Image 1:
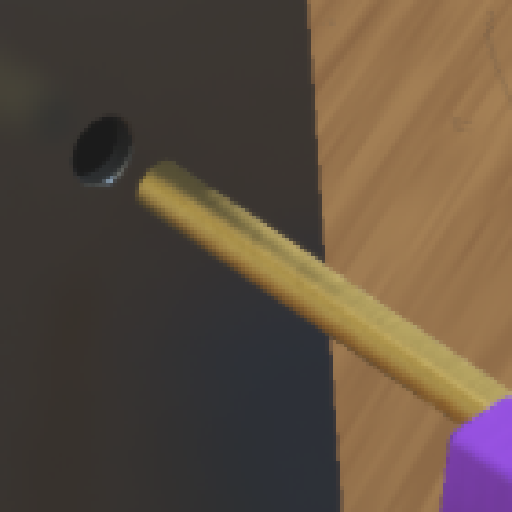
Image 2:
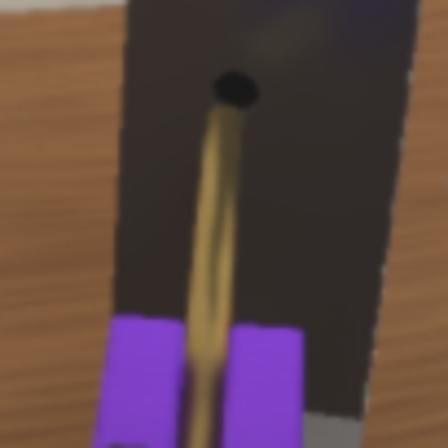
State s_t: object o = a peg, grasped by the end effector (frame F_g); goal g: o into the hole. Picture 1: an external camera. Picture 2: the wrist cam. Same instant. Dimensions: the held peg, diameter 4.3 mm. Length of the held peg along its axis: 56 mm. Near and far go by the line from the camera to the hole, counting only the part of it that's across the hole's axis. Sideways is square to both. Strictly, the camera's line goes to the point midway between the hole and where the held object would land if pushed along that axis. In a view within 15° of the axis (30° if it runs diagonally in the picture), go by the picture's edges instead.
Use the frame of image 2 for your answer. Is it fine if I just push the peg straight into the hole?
No. Swing the peg's rear end 11° left and 9° towards the camera, pivoting on its tip. Then slide it straight in.
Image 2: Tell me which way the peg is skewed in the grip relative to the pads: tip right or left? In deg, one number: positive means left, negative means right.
0
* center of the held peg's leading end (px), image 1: [154, 182]
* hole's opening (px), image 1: [103, 151]
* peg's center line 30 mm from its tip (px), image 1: [440, 377]
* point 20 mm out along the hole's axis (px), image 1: [260, 249]
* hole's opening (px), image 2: [235, 93]
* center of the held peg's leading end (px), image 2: [225, 118]
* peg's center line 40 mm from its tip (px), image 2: [204, 374]
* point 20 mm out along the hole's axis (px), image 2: [203, 172]
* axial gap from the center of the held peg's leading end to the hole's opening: 6.8 mm
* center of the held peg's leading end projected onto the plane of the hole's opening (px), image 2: [234, 93]
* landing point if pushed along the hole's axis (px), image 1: [103, 150]
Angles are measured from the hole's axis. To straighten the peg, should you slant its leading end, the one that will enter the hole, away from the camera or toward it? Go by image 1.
away
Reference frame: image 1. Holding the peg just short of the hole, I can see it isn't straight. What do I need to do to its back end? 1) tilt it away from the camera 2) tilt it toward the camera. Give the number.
2
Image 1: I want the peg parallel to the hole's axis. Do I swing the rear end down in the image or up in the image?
up
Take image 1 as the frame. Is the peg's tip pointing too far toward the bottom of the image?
No
